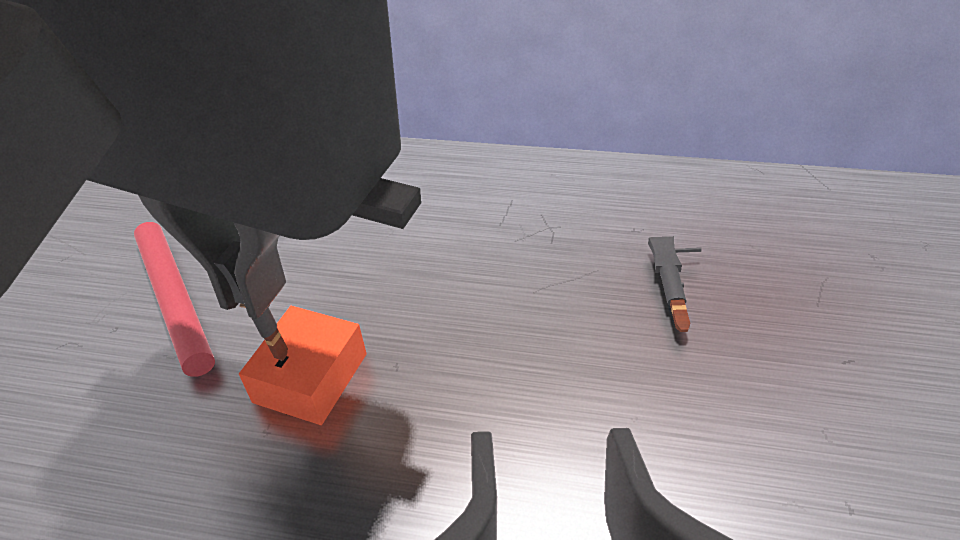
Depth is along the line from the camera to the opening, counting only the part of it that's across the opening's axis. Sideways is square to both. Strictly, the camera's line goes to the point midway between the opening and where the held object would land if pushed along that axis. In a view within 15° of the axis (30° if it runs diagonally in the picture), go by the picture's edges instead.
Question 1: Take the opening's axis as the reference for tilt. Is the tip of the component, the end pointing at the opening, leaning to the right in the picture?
Yes

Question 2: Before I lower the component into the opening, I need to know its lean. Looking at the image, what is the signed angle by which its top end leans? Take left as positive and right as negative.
5°

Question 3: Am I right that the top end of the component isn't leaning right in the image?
Yes

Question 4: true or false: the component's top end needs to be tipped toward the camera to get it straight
true

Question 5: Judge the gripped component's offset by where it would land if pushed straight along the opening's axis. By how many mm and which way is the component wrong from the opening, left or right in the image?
0.9 mm right

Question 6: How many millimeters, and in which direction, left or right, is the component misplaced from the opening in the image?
0.9 mm, right

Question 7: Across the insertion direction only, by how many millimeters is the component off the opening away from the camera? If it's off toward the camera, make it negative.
+1.1 mm
